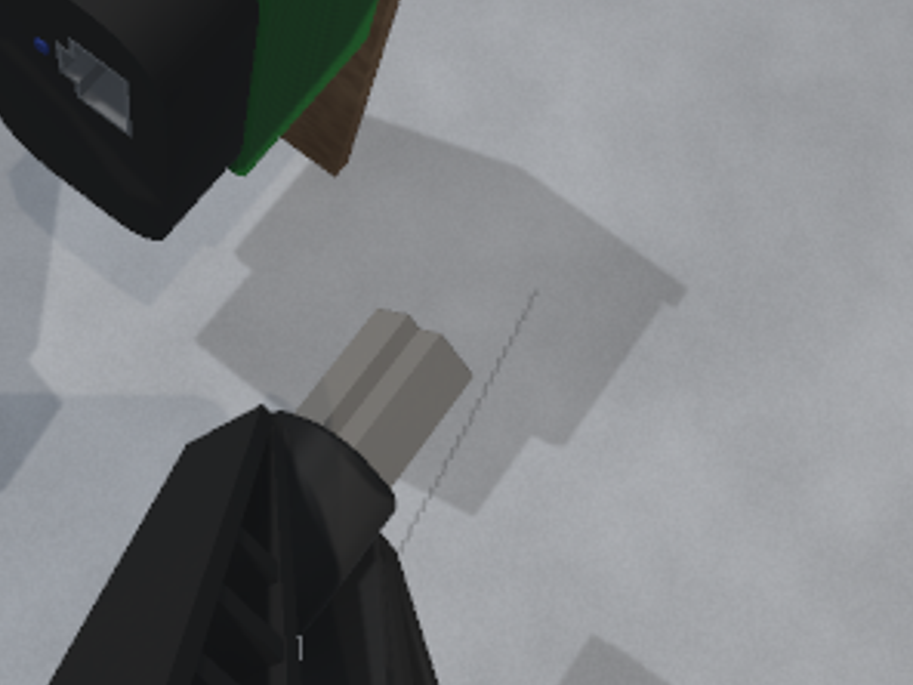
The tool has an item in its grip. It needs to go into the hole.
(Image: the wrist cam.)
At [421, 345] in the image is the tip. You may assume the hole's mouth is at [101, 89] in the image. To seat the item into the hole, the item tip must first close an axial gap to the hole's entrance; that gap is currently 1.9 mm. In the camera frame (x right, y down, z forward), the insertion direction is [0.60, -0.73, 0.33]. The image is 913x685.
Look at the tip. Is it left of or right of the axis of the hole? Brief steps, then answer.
Tip at [421, 345], hole at [101, 89]
Gap along the axis ≈ 1.9 mm
Pushed straight in, it lands at [431, 331]
Its miss has a component of 408.3 px right
Scale that way ≈ 9.34 px/mm
Offset = 408.3 / 9.34 = 43.7 mm
Answer: Right
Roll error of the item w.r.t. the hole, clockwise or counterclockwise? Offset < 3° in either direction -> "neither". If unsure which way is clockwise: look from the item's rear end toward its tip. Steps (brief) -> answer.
Across its tip, its midline runs from [399, 317] to [442, 372]
Matched to the hole, that would run from [387, 319] to [455, 370]
So it's rolled about 38° clockwise
Answer: Clockwise
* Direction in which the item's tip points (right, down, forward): [0.60, -0.73, 0.33]
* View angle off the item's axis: 70°
